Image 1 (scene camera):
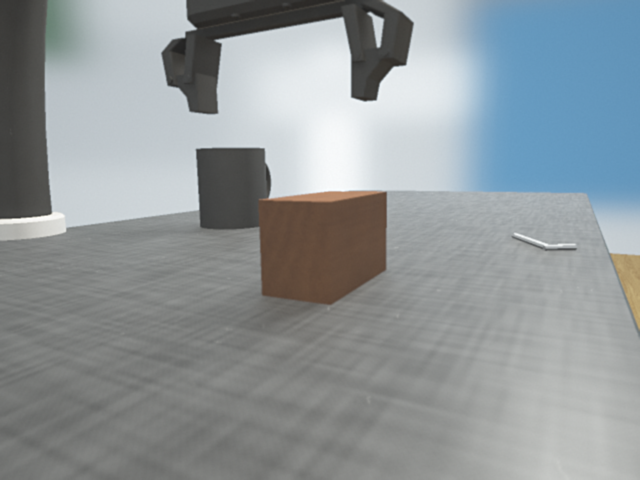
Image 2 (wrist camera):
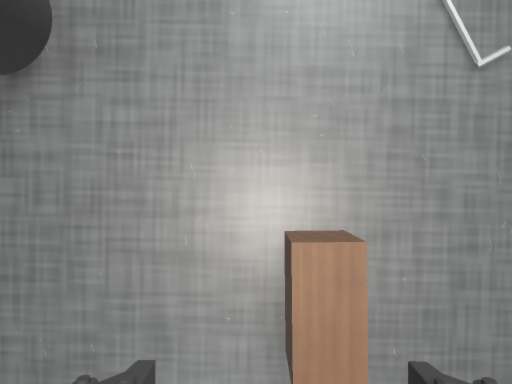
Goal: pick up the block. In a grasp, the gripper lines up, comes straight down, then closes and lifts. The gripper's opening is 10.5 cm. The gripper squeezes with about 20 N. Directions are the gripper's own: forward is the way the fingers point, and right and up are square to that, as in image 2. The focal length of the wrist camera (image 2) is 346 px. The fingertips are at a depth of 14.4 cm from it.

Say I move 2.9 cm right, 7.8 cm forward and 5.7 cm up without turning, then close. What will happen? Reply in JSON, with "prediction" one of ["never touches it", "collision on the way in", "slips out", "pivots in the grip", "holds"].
{"prediction": "holds"}

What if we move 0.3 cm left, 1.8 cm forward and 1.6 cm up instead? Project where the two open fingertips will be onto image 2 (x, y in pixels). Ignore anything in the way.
[159, 327] and [384, 328]

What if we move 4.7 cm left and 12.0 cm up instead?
[42, 93] and [296, 93]
